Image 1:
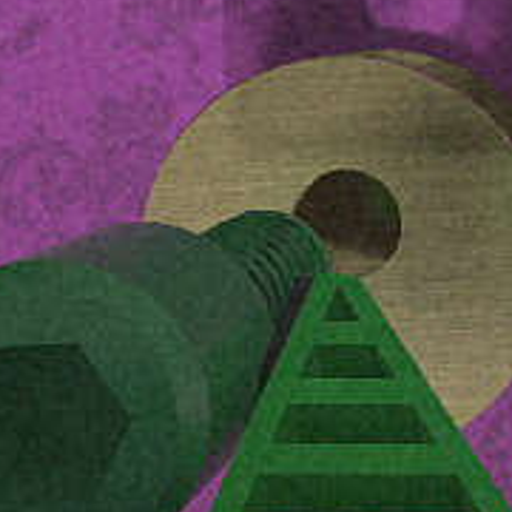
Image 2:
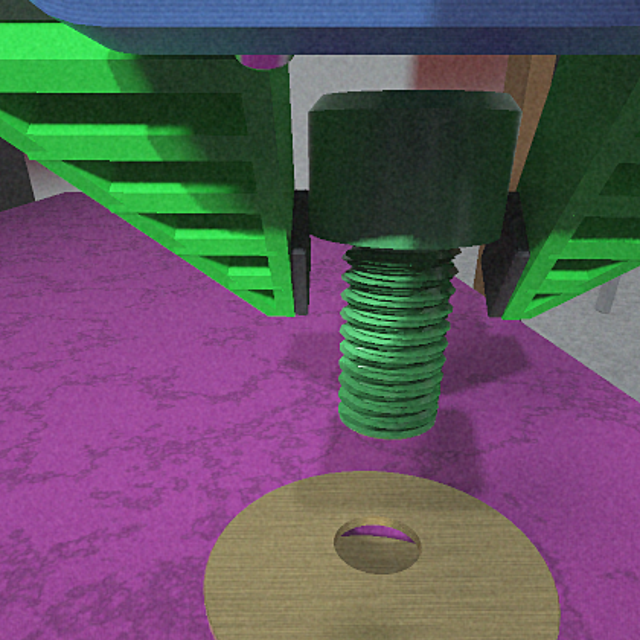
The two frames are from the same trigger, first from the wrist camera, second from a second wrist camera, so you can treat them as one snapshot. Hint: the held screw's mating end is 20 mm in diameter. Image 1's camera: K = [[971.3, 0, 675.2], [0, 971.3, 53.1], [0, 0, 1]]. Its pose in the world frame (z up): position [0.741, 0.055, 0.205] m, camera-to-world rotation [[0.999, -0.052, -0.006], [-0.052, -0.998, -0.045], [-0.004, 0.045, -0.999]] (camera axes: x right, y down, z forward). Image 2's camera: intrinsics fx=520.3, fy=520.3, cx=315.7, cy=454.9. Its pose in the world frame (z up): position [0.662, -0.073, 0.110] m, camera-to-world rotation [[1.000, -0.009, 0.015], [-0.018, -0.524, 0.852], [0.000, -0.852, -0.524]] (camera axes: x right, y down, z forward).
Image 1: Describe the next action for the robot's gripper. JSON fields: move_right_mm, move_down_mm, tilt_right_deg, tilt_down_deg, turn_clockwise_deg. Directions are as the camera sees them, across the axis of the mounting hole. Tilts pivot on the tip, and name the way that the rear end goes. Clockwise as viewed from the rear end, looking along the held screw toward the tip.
{"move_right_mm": 0.1, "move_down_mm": 0.1, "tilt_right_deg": 0, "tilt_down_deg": 0, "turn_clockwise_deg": 0}
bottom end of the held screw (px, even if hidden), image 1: (269, 272)
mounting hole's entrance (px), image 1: (346, 224)
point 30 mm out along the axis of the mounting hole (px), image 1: (278, 267)
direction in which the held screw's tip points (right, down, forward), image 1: [0.00, -0.05, 1.00]
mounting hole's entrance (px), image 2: (377, 543)
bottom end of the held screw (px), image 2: (386, 416)
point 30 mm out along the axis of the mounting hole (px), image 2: (386, 430)
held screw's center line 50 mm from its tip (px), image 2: (411, 119)
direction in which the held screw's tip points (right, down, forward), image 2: [0.00, 0.85, 0.53]
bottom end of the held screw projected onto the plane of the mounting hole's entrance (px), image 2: (376, 542)
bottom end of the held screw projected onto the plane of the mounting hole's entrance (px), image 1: (345, 224)
